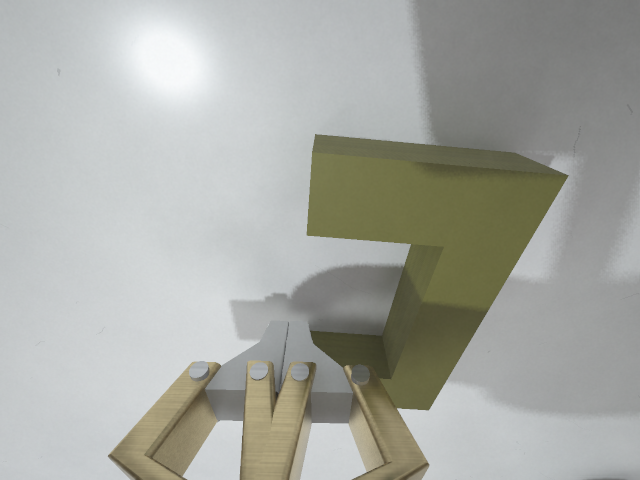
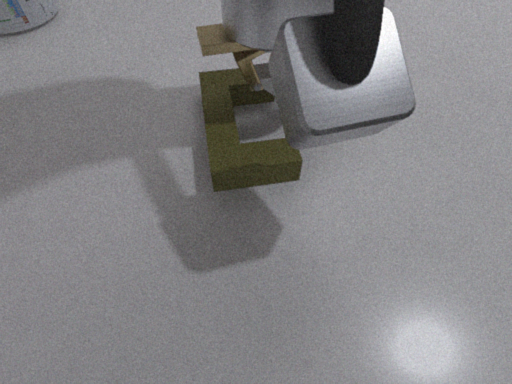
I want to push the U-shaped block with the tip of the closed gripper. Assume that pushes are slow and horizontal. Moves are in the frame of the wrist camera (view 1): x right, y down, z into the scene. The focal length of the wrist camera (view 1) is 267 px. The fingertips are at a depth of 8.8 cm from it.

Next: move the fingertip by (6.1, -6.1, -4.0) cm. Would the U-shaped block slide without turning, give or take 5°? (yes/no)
no

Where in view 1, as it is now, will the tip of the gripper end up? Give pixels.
(601, 80)

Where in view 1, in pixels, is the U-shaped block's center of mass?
(401, 302)

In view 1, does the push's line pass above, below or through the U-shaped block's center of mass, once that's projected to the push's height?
Above it

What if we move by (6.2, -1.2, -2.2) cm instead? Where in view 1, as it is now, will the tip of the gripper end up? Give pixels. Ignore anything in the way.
(530, 321)

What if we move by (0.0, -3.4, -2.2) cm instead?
(280, 232)

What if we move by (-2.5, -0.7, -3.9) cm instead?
(129, 378)

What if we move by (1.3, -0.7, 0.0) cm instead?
(328, 316)

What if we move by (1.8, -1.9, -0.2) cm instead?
(345, 279)
